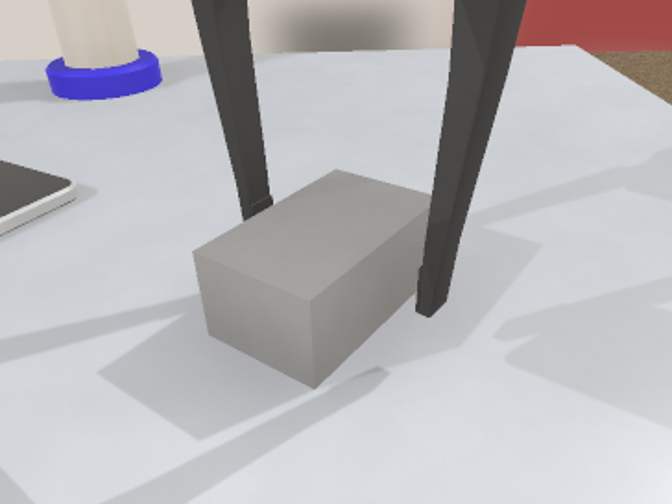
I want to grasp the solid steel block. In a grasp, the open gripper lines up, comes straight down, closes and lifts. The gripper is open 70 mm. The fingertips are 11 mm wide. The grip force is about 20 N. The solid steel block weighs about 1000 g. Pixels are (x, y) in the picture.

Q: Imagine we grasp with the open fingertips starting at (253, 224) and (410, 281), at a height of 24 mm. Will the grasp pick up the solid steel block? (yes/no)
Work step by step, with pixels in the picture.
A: Way in: clear.
The fingers overlap it by 11 mm from their tips.
Width at the pads: 47 mm
Once gripped, the pads press on it head-on.
Weight: about 1000 g
Center of mass: (326, 264), 1 mm horizontally from the middle of where it's gripped
The pads can hold that.
Answer: yes
